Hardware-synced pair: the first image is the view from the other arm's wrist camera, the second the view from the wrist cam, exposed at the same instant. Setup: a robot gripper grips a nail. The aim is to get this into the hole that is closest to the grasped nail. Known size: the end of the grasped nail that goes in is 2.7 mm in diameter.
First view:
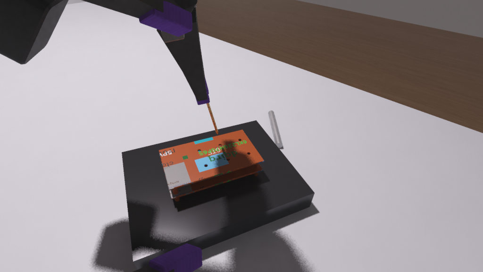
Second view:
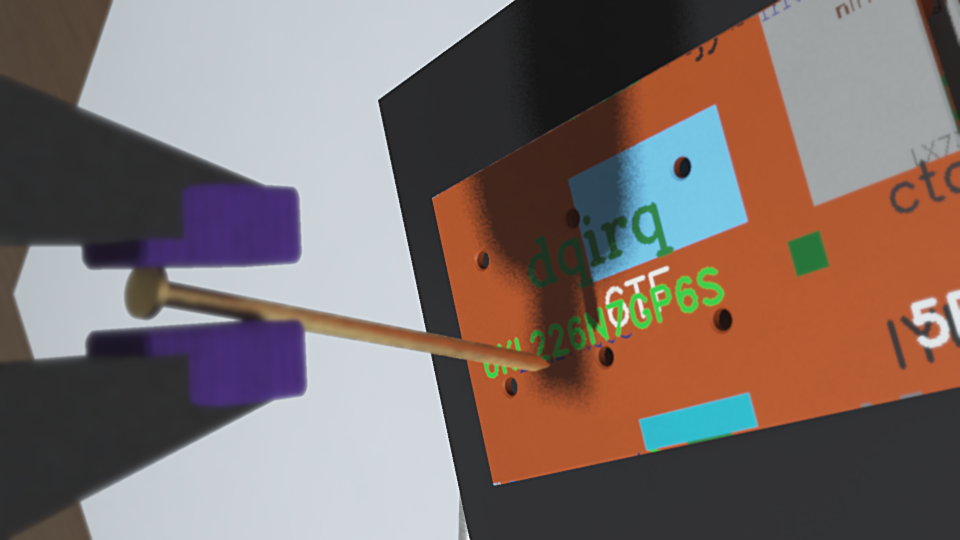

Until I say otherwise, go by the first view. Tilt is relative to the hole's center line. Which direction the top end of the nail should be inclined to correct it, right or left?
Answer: It should be inclined to the right.
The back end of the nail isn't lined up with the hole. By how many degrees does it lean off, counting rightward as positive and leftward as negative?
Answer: -10°
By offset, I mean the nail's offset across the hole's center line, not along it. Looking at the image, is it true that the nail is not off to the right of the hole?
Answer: Yes
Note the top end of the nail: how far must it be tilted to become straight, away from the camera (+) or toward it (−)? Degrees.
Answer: 12°
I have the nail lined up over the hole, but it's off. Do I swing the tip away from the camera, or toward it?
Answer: Toward the camera.
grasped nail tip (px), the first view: (217, 134)
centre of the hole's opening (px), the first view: (220, 144)
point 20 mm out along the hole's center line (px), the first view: (219, 131)
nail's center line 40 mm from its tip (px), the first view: (209, 109)
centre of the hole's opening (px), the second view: (604, 356)
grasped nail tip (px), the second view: (548, 365)
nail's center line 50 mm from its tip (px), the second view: (317, 322)
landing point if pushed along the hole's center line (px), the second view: (614, 356)
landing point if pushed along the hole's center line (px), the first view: (218, 145)
